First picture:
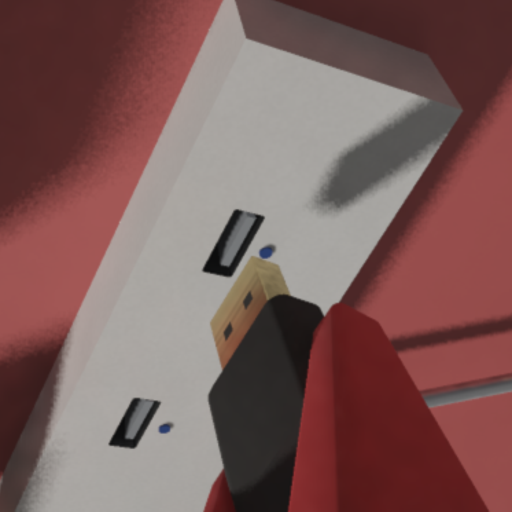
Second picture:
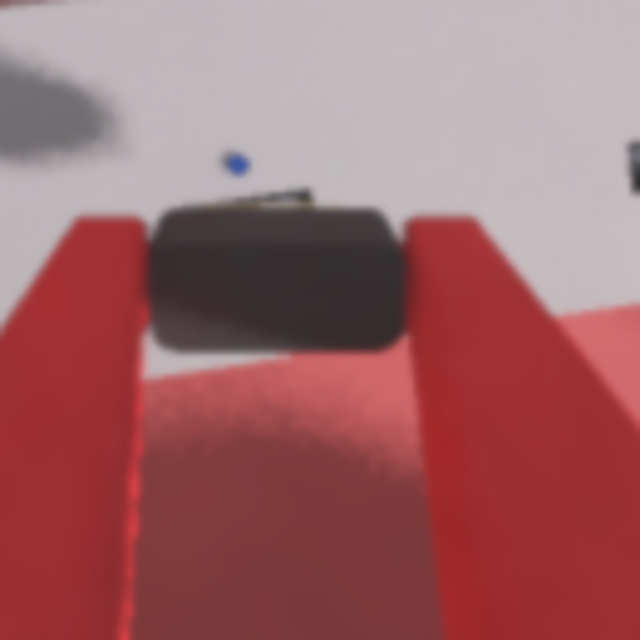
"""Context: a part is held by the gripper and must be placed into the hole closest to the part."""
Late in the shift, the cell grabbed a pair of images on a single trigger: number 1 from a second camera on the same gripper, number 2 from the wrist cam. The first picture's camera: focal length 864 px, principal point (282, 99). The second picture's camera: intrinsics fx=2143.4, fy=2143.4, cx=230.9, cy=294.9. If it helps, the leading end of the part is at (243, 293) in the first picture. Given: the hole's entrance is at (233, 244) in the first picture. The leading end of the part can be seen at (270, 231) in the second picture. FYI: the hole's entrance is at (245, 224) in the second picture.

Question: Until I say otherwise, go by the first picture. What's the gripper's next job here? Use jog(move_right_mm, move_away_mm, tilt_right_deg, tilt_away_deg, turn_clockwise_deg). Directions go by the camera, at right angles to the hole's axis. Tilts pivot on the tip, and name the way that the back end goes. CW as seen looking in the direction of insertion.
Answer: jog(-0.2, -0.9, -5, 7, -7)
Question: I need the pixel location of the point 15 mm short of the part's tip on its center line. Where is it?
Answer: (269, 369)
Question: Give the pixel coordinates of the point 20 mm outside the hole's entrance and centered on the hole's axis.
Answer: (253, 352)
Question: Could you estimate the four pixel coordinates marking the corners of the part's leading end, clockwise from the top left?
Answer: (251, 254), (279, 264), (236, 331), (208, 322)
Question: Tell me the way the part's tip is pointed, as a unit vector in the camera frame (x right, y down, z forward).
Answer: [-0.24, -0.42, 0.88]
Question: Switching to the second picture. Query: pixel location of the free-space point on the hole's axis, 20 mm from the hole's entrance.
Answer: (286, 260)
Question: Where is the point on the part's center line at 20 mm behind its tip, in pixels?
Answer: (274, 273)
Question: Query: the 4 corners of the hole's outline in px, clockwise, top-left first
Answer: (171, 207), (312, 186), (319, 242), (178, 262)
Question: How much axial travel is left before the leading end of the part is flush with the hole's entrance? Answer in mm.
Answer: 9.0 mm
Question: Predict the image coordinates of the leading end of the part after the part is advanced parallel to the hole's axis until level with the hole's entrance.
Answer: (252, 216)
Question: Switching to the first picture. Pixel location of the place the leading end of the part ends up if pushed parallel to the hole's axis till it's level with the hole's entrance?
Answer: (235, 248)
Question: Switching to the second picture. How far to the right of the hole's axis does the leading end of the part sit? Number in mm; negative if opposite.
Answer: 0.6
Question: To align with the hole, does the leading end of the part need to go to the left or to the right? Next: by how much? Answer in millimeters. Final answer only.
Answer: left, 0.6 mm
